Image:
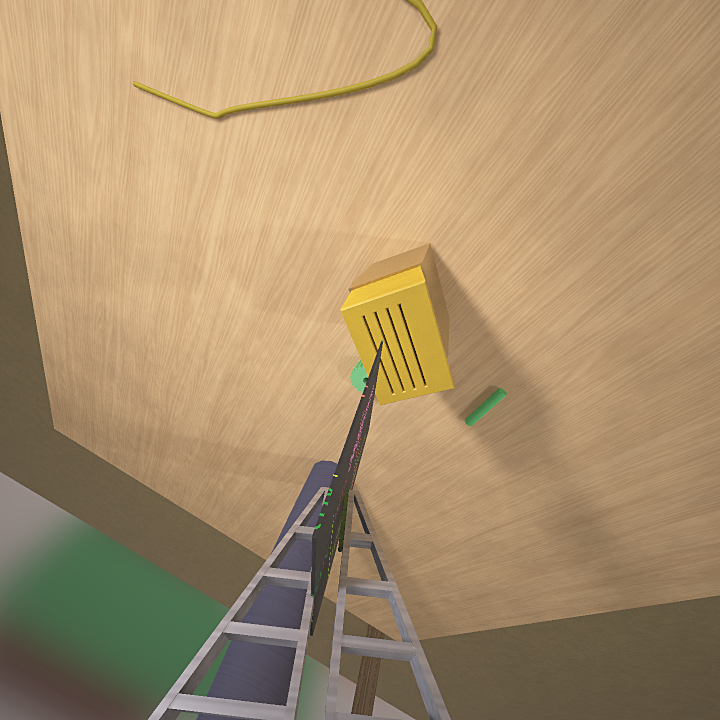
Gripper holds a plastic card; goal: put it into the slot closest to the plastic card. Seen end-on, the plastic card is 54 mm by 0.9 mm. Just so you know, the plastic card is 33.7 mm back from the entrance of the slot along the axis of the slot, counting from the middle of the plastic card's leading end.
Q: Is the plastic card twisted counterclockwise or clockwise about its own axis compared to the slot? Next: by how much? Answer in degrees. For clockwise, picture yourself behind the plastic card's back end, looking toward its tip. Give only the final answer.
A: 27° clockwise

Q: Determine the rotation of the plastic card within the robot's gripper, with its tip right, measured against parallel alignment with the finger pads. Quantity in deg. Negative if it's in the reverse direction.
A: +9

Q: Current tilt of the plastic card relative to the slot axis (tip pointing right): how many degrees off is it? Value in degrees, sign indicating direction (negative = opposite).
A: +5

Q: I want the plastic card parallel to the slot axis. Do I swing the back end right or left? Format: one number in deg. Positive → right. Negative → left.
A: +5

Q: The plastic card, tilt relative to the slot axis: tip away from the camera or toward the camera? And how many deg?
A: 3° toward

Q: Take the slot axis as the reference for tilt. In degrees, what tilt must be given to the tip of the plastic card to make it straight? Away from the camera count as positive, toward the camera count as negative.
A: +3°

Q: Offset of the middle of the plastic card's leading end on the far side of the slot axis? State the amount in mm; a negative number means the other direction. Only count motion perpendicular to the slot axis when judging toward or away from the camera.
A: -0.1
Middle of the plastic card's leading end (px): [374, 388]
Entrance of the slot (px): [379, 357]
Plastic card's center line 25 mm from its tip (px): [364, 423]
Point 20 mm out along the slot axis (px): [376, 374]
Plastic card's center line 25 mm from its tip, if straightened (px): [370, 421]
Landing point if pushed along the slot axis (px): [379, 357]
